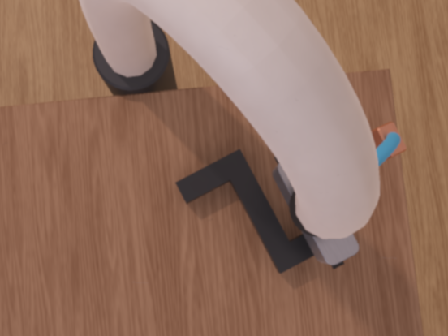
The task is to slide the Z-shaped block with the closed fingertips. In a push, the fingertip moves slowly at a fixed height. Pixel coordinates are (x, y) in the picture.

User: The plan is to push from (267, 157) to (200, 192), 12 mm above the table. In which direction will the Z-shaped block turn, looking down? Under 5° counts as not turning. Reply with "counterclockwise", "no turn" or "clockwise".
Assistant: counterclockwise
